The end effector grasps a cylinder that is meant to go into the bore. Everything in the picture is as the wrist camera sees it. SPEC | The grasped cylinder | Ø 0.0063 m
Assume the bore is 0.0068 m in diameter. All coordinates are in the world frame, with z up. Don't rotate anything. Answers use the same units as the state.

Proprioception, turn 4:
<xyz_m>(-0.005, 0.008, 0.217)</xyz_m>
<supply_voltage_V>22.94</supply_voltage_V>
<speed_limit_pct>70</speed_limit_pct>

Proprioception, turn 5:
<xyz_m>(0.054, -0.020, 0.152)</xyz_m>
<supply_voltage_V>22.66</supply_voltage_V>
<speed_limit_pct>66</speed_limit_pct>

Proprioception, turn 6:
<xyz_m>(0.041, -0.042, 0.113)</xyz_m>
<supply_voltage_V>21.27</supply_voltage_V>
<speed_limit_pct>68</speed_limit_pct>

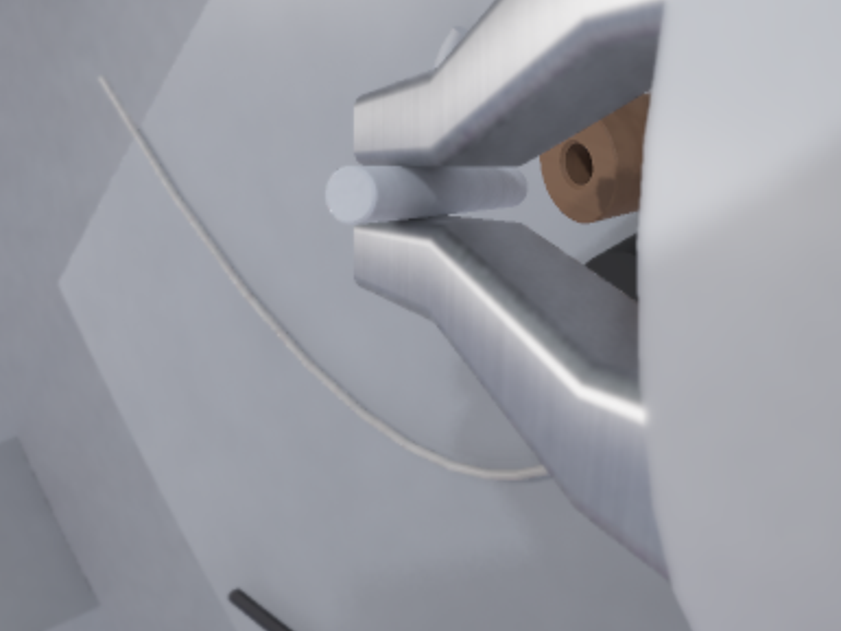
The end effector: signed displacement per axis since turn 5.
(-0.013, -0.022, -0.039)

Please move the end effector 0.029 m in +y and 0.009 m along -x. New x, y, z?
(0.032, -0.013, 0.113)
